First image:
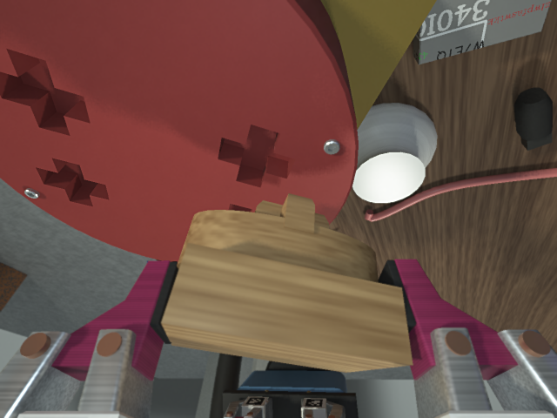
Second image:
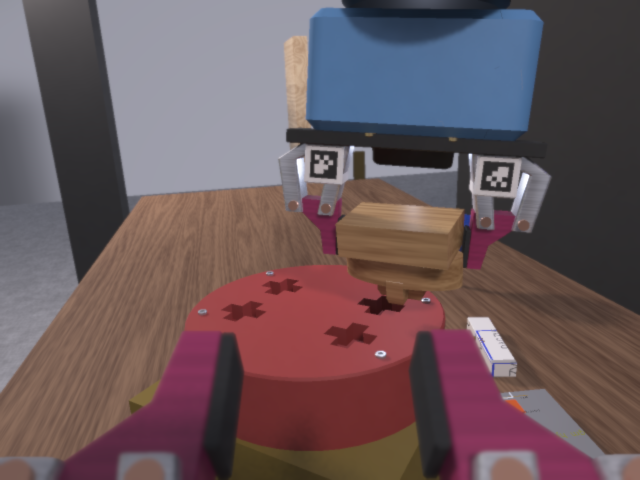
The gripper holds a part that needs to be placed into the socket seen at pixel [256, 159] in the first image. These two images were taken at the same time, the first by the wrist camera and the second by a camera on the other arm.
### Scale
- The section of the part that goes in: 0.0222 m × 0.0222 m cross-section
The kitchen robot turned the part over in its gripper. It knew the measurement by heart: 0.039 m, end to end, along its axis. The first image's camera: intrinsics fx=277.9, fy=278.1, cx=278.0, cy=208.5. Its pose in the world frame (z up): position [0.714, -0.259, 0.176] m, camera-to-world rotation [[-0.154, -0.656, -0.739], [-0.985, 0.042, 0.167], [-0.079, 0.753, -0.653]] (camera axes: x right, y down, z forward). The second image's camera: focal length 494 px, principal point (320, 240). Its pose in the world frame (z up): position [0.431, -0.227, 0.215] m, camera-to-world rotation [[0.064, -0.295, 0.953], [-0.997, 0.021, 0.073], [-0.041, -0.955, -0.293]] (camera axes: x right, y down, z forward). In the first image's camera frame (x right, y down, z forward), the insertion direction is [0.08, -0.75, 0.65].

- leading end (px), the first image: (290, 213)
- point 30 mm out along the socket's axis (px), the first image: (239, 239)
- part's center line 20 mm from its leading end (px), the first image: (284, 274)
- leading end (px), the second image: (403, 294)
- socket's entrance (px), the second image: (380, 304)
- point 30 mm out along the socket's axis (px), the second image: (380, 248)
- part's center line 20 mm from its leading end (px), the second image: (401, 255)
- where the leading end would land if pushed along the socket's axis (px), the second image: (402, 316)
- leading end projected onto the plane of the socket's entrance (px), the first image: (292, 187)
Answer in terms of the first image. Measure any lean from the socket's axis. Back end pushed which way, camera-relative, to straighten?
Toward the camera.
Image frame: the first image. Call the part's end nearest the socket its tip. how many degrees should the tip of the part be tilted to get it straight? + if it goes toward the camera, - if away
-6°
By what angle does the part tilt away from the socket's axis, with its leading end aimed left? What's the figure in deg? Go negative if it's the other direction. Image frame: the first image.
-1
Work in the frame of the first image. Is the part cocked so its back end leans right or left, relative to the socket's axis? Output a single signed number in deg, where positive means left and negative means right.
+1
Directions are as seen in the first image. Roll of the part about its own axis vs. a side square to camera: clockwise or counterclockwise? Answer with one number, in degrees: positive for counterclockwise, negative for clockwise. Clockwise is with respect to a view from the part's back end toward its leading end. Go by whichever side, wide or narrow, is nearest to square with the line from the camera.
-13
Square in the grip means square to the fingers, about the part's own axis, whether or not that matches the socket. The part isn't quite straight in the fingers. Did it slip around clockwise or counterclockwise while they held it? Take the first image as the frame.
It slipped around clockwise, 15 degrees.
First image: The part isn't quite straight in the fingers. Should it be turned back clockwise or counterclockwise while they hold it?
It should be turned back counterclockwise, 15 degrees.
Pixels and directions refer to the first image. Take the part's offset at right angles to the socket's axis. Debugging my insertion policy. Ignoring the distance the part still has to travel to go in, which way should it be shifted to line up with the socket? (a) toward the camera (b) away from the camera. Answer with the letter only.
a
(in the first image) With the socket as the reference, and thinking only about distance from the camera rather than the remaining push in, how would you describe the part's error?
Further from the camera than the target
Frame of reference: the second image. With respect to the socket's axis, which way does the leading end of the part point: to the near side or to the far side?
far side
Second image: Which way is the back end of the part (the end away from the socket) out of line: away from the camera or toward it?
Toward it
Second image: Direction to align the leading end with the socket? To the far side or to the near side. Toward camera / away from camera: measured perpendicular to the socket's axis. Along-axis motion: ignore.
far side
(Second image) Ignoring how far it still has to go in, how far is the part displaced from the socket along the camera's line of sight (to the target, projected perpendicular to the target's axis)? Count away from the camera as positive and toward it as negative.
-12 mm
